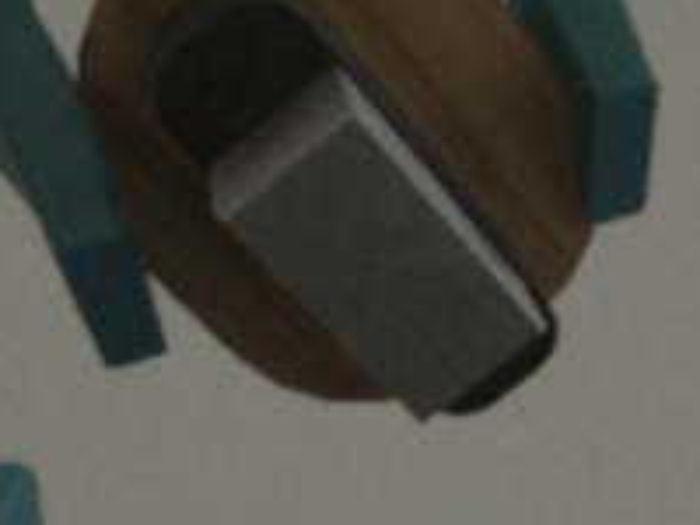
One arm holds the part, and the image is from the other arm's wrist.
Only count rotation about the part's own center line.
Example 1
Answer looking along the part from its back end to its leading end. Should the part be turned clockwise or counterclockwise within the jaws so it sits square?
Counterclockwise
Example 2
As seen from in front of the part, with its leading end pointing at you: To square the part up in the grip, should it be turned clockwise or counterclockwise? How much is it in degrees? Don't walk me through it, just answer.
Clockwise, 26°
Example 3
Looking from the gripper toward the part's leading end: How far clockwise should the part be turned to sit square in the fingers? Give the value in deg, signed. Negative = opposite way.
-26
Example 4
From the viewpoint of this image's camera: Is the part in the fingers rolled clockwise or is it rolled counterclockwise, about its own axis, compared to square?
Counterclockwise
